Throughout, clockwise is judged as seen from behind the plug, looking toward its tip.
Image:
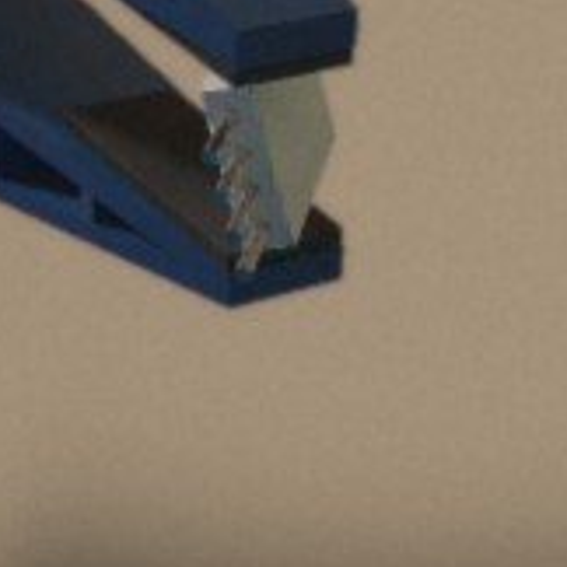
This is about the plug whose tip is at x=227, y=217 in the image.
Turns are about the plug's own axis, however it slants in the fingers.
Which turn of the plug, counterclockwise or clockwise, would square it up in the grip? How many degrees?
16 degrees counterclockwise
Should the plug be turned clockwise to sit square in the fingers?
no
